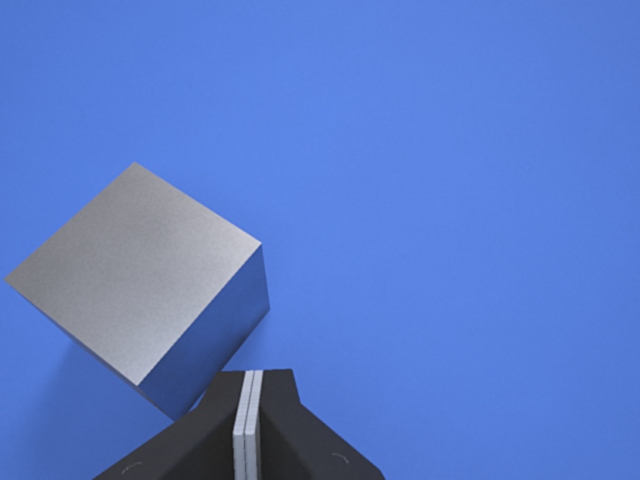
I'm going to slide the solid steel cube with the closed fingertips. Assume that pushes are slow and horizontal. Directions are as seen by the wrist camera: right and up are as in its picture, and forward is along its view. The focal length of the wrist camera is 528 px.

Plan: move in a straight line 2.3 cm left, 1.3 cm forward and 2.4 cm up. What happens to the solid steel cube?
It slides along with almost no turn.

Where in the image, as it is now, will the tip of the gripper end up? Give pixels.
(185, 316)

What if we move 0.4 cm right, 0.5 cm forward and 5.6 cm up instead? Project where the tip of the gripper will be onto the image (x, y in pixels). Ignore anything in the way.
(271, 214)
